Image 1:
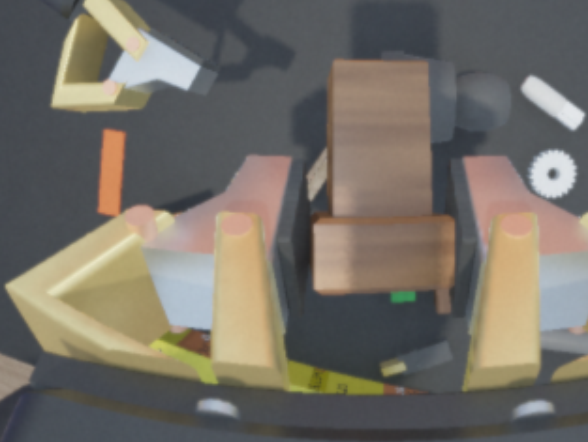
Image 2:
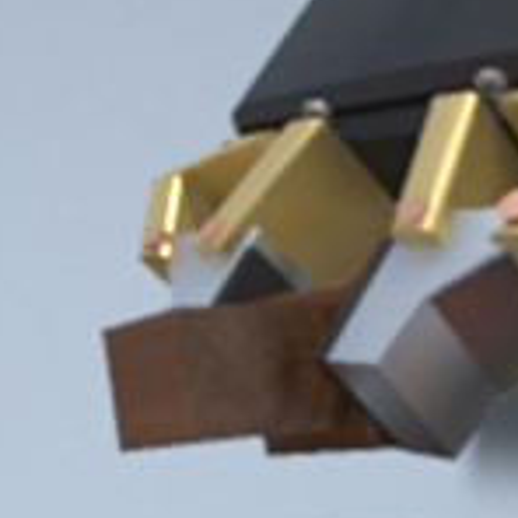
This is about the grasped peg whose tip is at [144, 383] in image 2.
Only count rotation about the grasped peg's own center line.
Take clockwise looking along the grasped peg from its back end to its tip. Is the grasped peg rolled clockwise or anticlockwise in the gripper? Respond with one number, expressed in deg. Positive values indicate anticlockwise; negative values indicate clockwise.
-9
